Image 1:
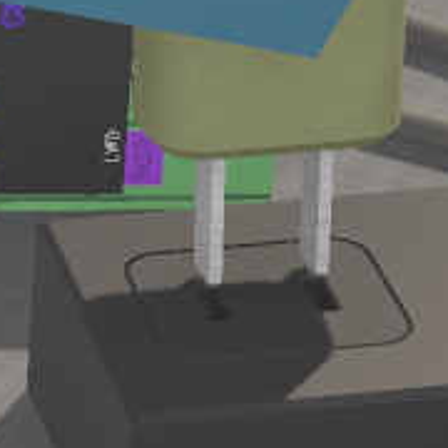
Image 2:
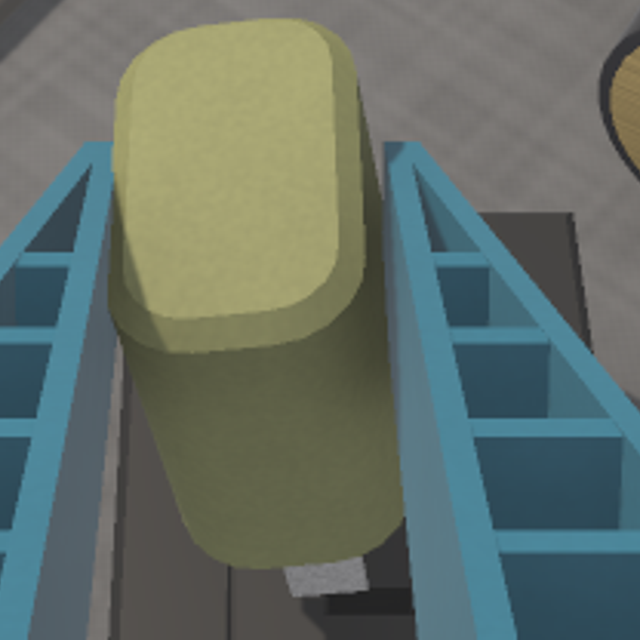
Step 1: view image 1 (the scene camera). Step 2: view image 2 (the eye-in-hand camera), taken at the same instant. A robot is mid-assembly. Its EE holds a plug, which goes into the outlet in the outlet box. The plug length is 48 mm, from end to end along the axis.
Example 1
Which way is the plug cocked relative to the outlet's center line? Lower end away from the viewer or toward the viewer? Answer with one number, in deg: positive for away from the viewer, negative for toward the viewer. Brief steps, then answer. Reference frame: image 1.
If it were straight, the plug would be seen about 59° from end-on
It's seen about 68° from end-on
Its tail end leans 68 - 59 = 9° away from the viewer, so its lower end points toward the viewer
Final answer: -9

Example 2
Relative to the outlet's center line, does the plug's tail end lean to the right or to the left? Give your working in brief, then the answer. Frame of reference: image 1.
Lower end at (260, 271)
20 mm back along its center line: (266, 107)
If it were straight, that would be at (275, 119)
The difference has a component of 10.2 px to the left
At about 8.92 px/mm, that's 10.2 / 8.92 = 1.1 mm
Its tail end leans asin(1.1 / 20) = 3° that way, so its lower end points to the right
Final answer: left

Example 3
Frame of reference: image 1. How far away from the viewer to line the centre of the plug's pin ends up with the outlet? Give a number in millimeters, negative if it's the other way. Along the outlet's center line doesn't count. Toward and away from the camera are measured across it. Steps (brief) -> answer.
Image 1: lower end at (260, 271), outlet at (267, 297)
Image 2: lower end at (328, 517), outlet at (366, 528)
Let g be the gap along the axis, d the offset away from image 1's camera, and s the offset to the right in image 1
s ≈ -1.0 mm
In image 1 it looks 3.0 mm out along the axis: 0.85 g + 0.52 d = 3.0
In image 2 it looks -3.3 mm across the axis (right is positive): -0.97 d + 0.24 s = -3.3
Solving: g = 1.6 mm, d = 3.2 mm
Final answer: -3.2

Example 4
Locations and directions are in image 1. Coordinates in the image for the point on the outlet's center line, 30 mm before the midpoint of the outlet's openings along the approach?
(289, 67)

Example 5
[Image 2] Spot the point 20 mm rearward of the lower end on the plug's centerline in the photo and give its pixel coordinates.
(292, 385)

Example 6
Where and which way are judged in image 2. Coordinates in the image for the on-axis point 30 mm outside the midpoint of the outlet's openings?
(379, 320)

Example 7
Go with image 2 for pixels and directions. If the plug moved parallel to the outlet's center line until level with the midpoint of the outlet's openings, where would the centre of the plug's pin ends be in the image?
(327, 527)

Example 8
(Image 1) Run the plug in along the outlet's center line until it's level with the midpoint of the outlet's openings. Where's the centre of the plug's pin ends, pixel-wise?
(259, 282)
